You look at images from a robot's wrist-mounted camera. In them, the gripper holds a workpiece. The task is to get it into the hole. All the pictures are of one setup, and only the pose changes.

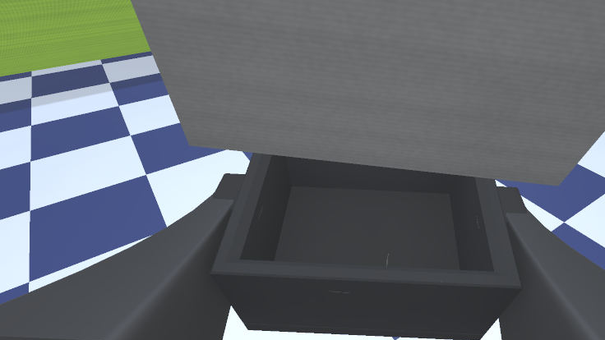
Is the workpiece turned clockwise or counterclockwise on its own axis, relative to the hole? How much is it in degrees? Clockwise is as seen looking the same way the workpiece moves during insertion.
0 deg
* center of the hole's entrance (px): (370, 184)
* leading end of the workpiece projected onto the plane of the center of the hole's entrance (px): (375, 198)
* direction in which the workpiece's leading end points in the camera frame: [-0.11, 0.59, 0.80]
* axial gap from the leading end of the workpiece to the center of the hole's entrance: 31.5 mm

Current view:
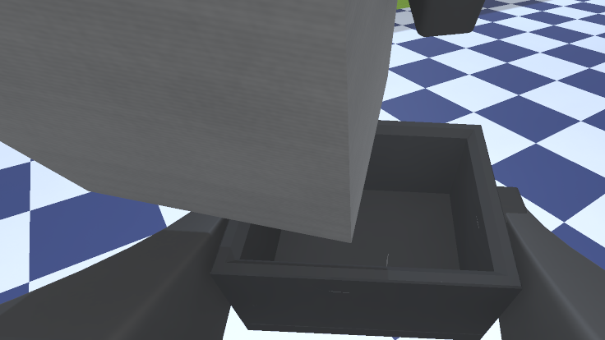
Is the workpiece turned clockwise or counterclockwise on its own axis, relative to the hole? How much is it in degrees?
8 deg clockwise
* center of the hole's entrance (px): (370, 184)
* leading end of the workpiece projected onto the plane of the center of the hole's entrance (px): (267, 182)
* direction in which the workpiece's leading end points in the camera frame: [-0.04, 0.36, 0.93]
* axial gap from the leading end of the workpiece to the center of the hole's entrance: 16.7 mm

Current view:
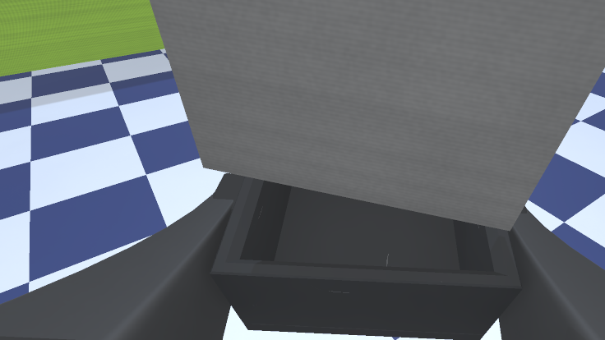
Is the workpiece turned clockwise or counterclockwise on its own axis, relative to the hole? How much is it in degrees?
10 deg clockwise
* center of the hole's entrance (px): (370, 184)
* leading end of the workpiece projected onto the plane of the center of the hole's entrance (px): (371, 192)
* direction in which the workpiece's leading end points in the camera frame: [-0.09, 0.70, 0.71]
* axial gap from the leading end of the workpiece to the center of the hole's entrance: 18.8 mm

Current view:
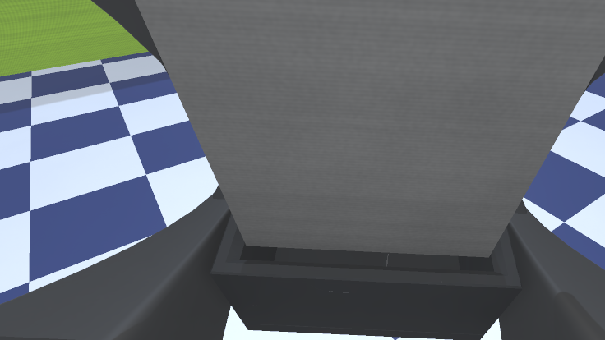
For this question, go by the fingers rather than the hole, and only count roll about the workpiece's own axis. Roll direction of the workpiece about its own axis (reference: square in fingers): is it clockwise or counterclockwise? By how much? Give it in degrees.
0 deg
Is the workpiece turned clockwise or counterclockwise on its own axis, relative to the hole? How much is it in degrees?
0 deg
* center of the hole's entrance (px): (370, 184)
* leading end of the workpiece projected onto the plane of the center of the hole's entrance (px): (370, 184)
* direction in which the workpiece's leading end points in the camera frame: [-0.03, 0.63, 0.78]
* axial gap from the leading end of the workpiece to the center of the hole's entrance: 0.3 mm

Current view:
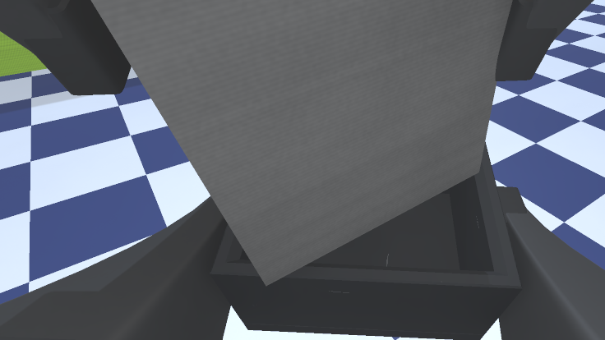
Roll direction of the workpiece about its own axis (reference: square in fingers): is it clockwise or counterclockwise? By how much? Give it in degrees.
25 deg counterclockwise
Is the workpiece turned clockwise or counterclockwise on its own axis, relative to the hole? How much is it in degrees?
33 deg counterclockwise
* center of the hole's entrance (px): (370, 184)
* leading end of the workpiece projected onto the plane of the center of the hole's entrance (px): (339, 183)
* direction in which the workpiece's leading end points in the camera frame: [0.08, 0.67, 0.74]
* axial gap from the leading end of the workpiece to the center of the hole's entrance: 4.1 mm

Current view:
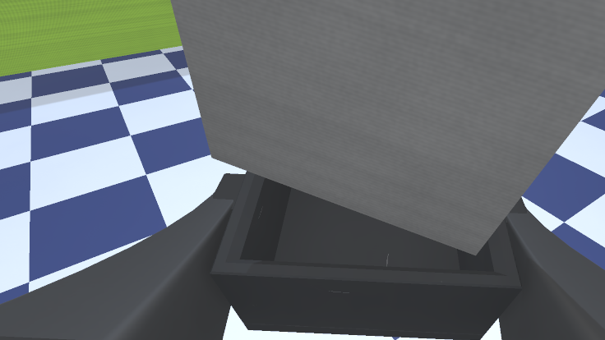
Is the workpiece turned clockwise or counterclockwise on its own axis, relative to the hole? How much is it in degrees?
17 deg clockwise
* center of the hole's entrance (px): (370, 184)
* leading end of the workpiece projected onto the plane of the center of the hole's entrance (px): (371, 185)
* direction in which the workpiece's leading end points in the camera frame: [-0.16, 0.62, 0.77]
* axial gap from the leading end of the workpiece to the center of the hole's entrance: 14.4 mm
